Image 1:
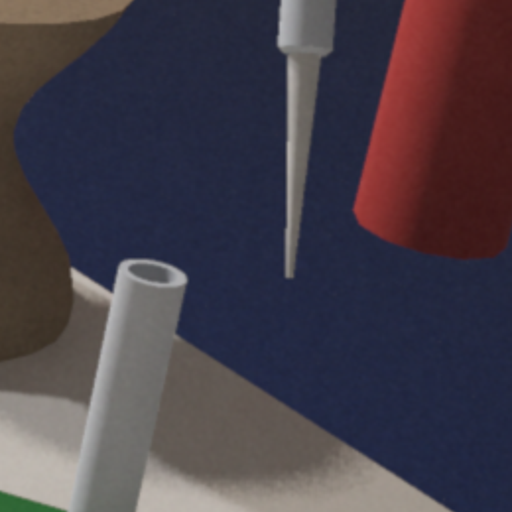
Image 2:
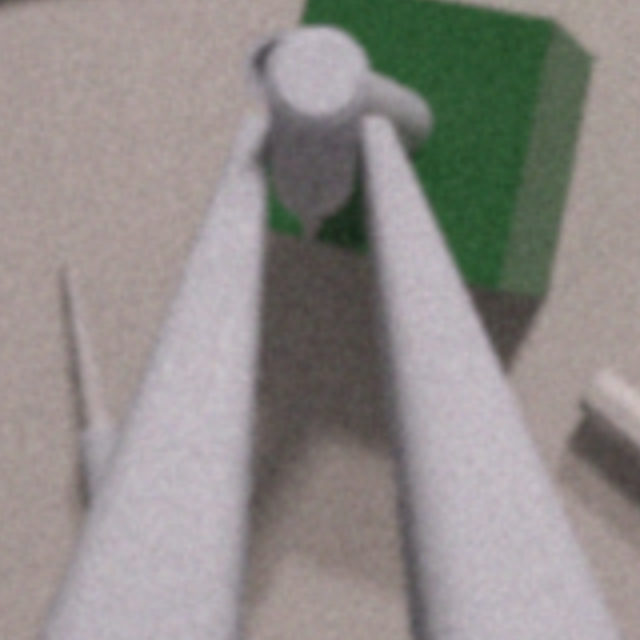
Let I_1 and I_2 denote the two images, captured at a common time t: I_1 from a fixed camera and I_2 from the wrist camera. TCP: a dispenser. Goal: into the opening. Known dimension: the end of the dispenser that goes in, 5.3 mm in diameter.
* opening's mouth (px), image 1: x=152, y=273
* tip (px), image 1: x=289, y=277
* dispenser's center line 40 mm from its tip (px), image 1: x=305, y=44
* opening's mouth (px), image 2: x=277, y=69
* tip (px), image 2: x=309, y=235
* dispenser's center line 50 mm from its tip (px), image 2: x=313, y=156
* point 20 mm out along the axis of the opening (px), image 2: x=221, y=44
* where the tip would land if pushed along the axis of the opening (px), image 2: x=313, y=236
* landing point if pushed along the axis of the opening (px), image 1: x=287, y=285
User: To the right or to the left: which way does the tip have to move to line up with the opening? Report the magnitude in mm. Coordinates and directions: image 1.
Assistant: left, 22.4 mm
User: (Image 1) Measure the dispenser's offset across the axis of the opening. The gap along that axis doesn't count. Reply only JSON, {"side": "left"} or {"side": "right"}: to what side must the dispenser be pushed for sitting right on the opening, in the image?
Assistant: {"side": "left"}
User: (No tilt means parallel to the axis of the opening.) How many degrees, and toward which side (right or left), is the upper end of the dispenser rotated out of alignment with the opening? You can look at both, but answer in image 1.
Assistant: 8.4° to the left
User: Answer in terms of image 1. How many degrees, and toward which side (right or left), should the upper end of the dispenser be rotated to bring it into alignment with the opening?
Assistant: 8.4° to the right
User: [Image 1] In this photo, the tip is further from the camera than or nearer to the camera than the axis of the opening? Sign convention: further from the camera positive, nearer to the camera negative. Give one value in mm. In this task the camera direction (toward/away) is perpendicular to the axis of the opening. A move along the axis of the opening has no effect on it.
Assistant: 8.7
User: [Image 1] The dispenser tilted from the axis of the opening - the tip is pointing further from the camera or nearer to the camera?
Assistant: nearer
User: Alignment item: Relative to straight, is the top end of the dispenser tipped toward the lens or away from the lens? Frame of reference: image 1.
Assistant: The top end is tipped 20.1° away from the lens.
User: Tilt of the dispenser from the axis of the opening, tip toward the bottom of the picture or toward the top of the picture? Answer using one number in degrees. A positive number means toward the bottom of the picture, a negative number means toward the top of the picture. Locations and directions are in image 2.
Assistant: 11.9
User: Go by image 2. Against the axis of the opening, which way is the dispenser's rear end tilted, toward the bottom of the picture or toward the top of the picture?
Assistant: up
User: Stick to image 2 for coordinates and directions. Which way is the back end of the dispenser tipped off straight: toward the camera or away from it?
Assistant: The back end is tipped toward the camera.
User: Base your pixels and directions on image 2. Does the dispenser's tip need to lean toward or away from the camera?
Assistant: It needs to lean toward the camera.
